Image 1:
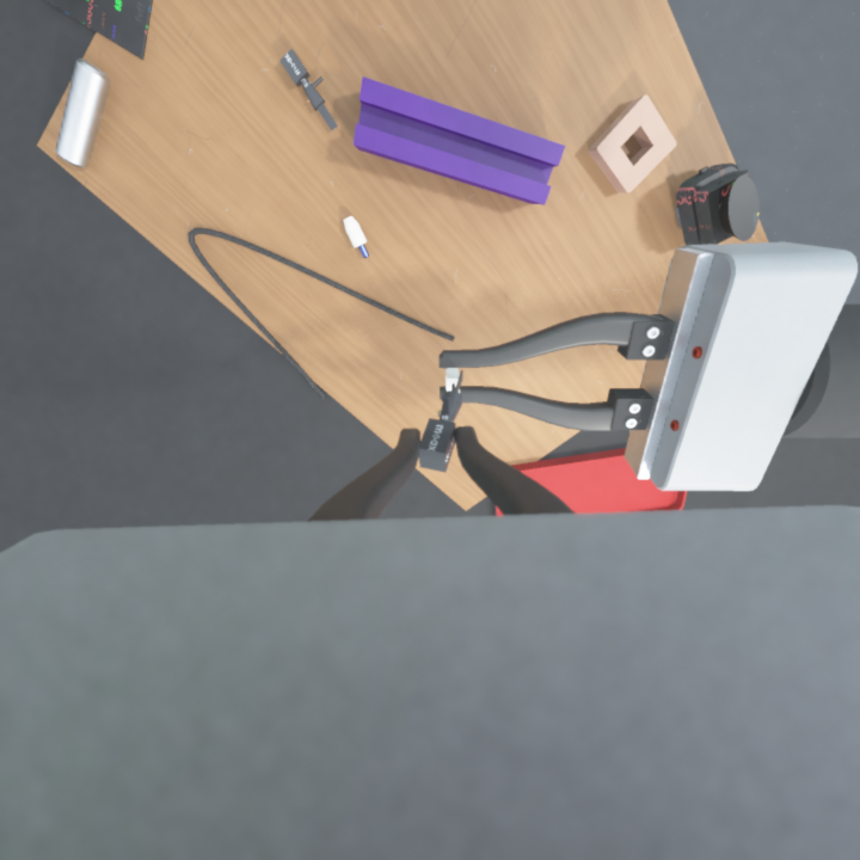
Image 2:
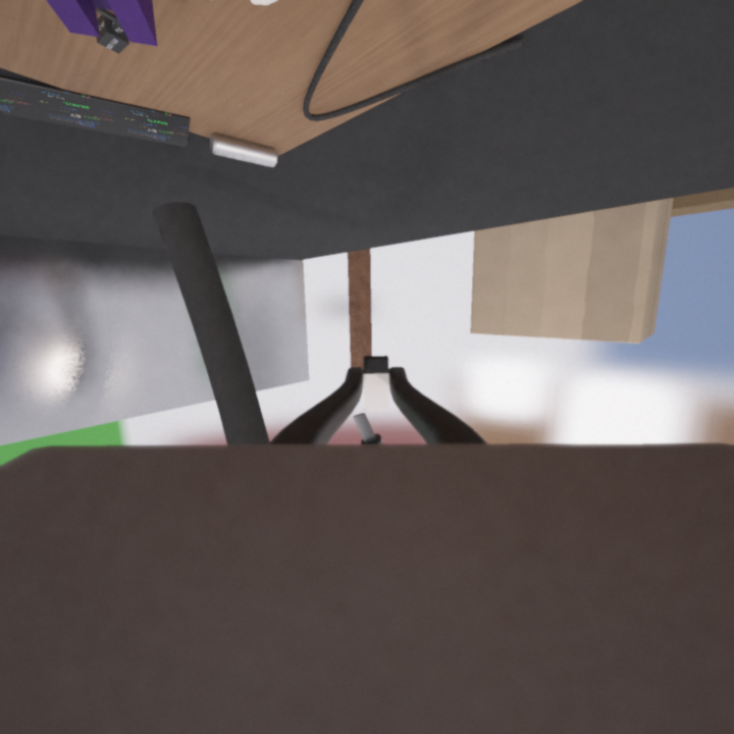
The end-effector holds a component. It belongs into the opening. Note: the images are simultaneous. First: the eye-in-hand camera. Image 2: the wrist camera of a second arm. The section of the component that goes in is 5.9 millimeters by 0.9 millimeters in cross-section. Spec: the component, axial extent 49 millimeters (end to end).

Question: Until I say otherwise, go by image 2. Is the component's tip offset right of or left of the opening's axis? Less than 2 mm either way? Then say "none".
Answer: left
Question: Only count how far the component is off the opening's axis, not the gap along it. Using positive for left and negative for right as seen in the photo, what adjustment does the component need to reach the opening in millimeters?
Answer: -7.9 mm
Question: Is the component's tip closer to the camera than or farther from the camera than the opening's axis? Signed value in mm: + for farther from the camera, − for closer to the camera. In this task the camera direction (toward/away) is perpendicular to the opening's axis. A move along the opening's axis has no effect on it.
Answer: -3.7
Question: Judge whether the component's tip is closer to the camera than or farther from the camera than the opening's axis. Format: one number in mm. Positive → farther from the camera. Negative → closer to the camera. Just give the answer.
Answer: -3.7
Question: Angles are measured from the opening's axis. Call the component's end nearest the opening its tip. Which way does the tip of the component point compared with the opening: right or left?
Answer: Left
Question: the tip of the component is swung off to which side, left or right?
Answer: left
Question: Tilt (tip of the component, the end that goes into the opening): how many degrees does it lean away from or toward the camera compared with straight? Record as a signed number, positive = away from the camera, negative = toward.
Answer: -16°
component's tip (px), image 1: [462, 374]
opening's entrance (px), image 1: [453, 389]
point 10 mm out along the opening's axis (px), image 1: [453, 399]
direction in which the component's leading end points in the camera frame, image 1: [0.27, -0.73, 0.62]
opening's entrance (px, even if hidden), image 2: [376, 409]
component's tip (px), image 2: [358, 414]
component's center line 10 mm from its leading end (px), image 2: [366, 431]
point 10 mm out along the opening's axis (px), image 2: [376, 429]
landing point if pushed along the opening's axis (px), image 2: [358, 412]
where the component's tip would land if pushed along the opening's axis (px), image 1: [462, 373]
